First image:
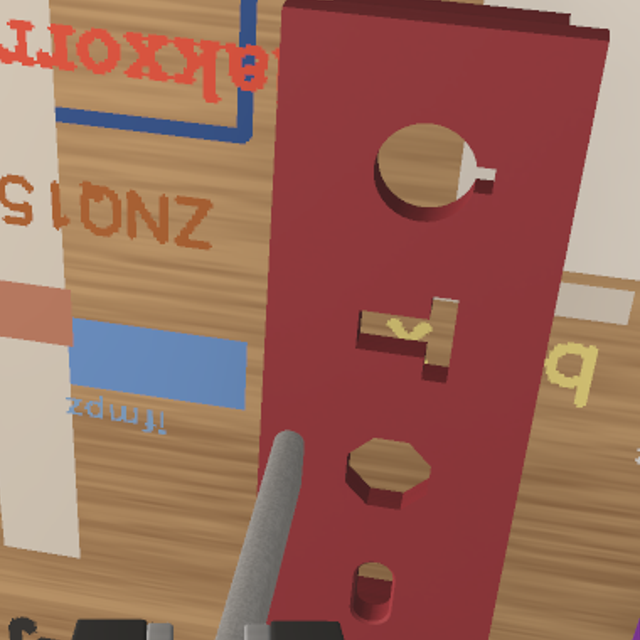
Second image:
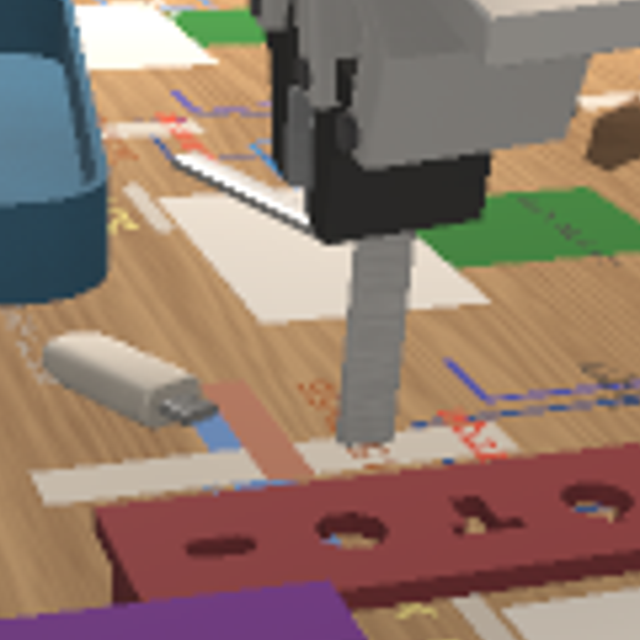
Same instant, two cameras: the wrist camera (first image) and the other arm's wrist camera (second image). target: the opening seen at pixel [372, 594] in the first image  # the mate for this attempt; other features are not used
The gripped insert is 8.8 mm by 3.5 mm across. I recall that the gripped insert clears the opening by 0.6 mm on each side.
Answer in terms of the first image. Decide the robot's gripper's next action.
Move the gripped insert 13.9 mm to the right and 23.2 mm away from the viewer. Then slide it straight in.
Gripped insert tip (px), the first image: [288, 461]
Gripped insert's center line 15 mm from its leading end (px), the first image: [266, 540]
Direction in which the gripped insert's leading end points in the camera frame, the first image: [0.17, -0.57, 0.81]
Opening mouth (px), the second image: [221, 546]
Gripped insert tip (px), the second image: [364, 440]
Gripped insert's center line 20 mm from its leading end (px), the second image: [377, 314]
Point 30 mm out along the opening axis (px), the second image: [226, 345]
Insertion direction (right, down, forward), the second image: [-0.03, 0.94, 0.35]
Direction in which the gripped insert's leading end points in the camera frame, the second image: [-0.07, 0.92, 0.37]
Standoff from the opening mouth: 8.1 mm
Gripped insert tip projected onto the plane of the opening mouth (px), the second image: [361, 491]
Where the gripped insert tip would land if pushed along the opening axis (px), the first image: [300, 422]
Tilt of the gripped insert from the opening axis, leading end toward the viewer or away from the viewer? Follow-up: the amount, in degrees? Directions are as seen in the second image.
Away, 1°
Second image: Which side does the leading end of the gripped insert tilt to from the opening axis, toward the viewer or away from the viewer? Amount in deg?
Away, 1°
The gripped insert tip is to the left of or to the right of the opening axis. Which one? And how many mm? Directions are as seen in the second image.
Right, 19.6 mm
